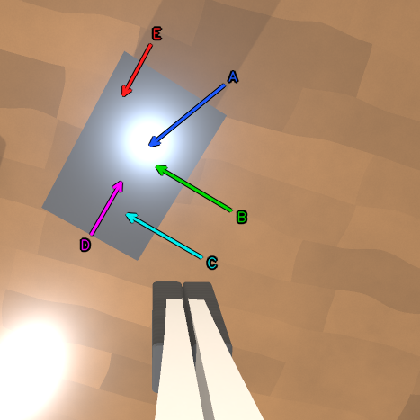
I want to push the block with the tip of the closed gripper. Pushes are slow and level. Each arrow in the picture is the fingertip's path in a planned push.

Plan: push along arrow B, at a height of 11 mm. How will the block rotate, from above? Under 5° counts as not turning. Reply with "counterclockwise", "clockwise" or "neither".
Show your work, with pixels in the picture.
The push goes from (230, 210) to (157, 167).
In the picture, it goes mostly left.
The center of mass is at (135, 158).
The push's line passes through the center of mass.
Pushing left, through the center of mass, slides it with almost no turn.
Answer: neither
